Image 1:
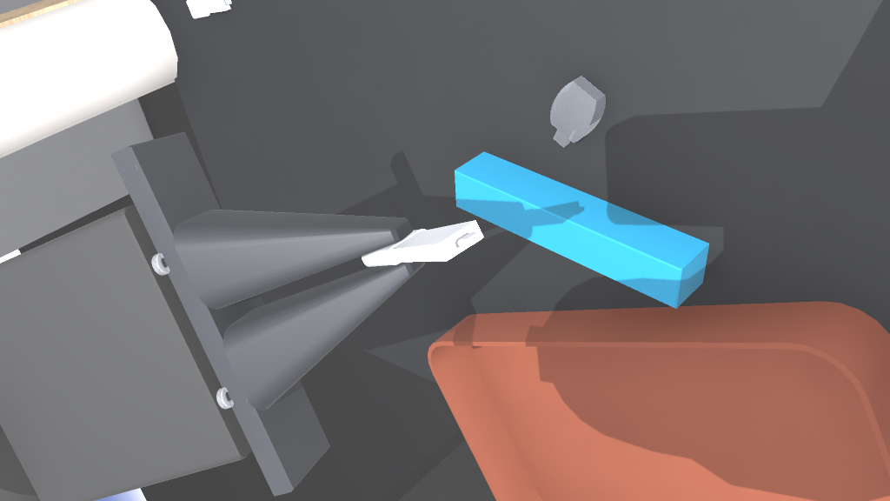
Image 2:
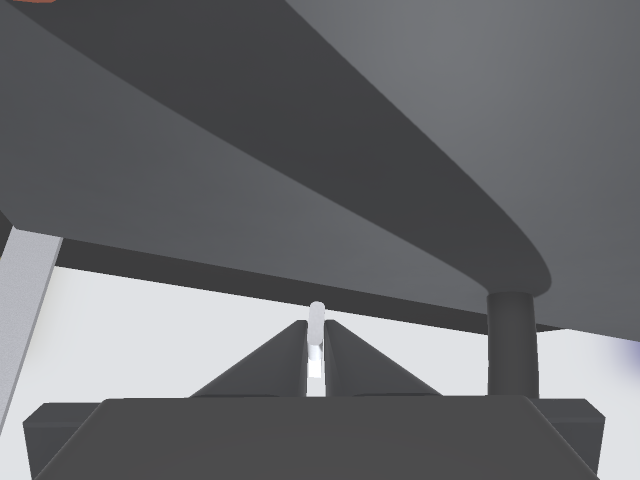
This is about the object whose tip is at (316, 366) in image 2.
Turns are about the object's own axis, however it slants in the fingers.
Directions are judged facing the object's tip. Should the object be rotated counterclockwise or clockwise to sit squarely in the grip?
clockwise
